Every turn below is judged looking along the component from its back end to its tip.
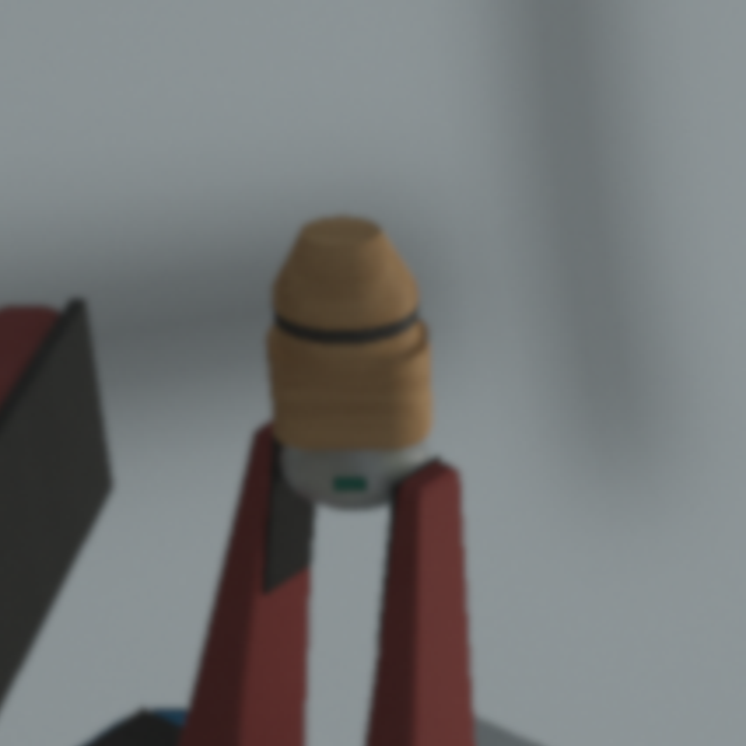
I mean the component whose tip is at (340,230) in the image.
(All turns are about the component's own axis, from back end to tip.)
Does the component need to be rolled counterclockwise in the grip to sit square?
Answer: yes
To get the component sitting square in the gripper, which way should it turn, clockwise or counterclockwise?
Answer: counterclockwise
